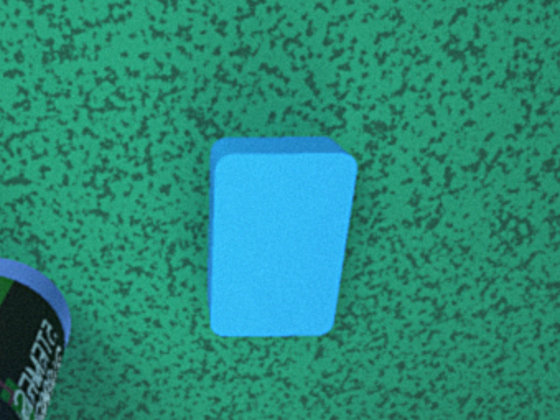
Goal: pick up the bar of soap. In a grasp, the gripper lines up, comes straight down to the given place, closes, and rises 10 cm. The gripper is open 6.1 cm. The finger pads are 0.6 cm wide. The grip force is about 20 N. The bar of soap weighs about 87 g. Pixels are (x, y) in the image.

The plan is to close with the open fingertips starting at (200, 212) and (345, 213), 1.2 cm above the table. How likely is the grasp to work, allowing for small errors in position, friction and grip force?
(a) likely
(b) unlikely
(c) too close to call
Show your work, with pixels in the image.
Way in: clear.
The fingers overlap it by 1.2 cm from their tips.
Width at the pads: 5.3 cm
Once gripped, the pads press on it head-on.
Weight: about 87 g
Center of mass: (273, 239), 1.3 cm horizontally from the middle of where it's gripped
The pads can hold that.
Answer: a
